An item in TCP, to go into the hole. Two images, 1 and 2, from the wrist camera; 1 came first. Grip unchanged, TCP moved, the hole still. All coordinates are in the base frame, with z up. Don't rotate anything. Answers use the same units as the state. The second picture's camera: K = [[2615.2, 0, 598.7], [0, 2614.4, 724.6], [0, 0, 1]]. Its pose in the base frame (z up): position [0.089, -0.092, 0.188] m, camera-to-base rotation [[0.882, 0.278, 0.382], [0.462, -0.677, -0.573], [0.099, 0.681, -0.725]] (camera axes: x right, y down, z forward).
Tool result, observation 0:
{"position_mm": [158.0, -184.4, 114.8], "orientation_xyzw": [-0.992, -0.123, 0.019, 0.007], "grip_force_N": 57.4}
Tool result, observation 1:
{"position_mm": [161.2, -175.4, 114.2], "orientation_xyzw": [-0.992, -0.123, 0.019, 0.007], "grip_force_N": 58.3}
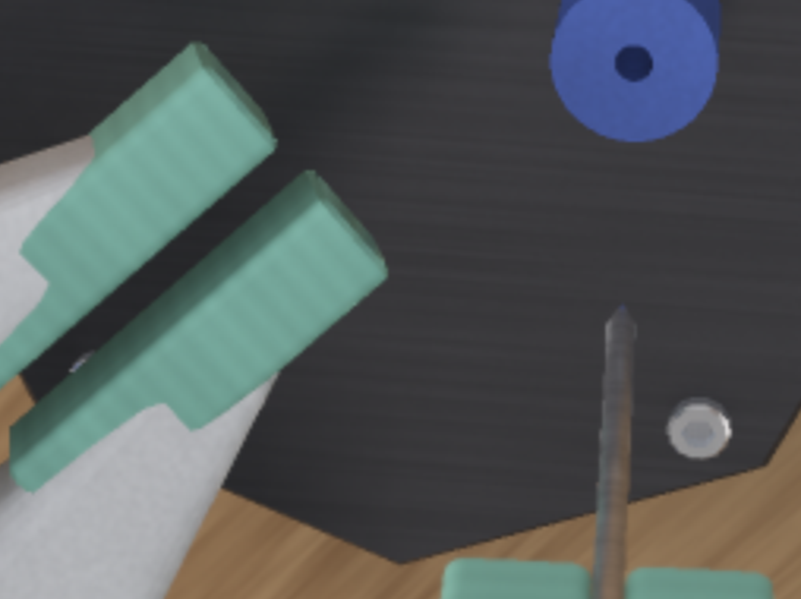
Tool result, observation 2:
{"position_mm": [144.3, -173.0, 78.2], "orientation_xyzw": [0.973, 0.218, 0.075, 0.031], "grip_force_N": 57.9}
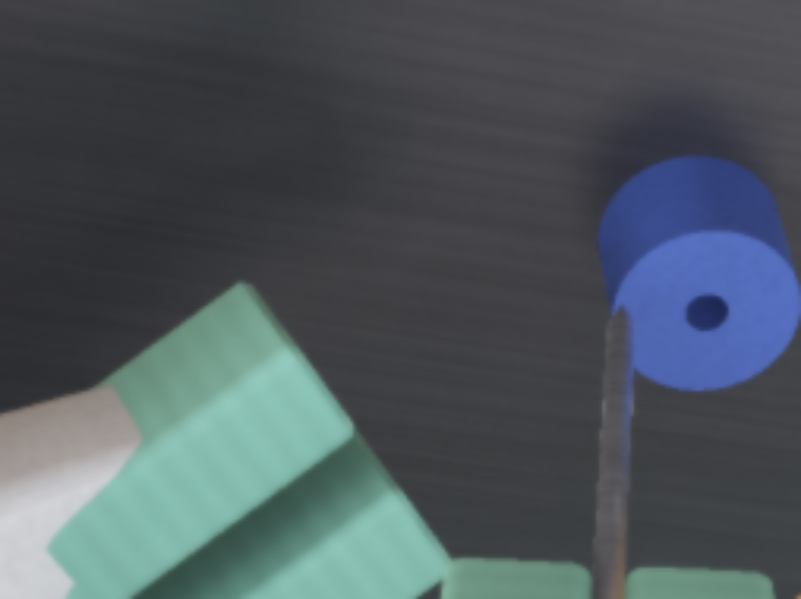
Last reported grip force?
57.9 N

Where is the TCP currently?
[144.3, -173.0, 78.2]

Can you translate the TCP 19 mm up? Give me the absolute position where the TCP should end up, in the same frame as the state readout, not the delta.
[144.3, -173.0, 97.2]

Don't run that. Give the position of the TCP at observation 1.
[161.2, -175.4, 114.2]
